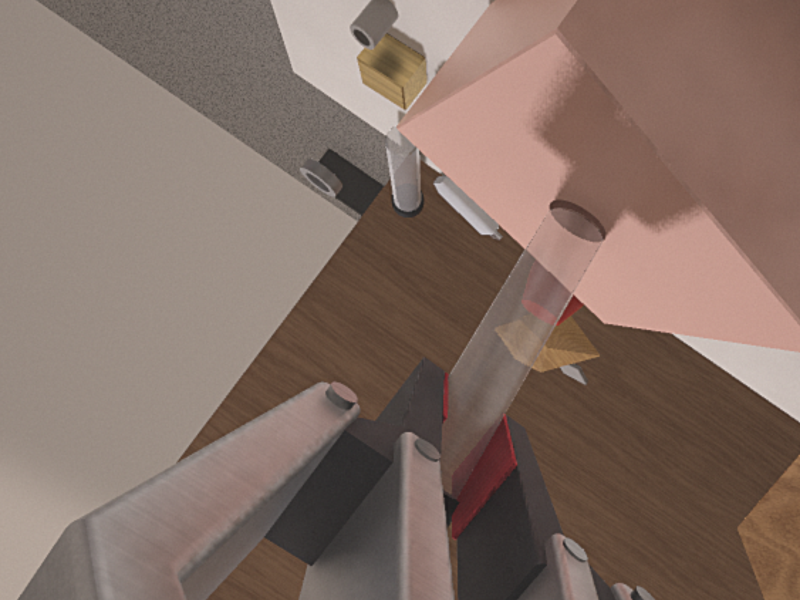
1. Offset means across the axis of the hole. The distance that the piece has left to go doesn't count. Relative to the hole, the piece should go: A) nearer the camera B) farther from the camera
B
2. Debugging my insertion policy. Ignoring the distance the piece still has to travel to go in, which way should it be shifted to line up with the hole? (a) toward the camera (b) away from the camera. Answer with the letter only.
b
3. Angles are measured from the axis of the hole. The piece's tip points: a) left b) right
a
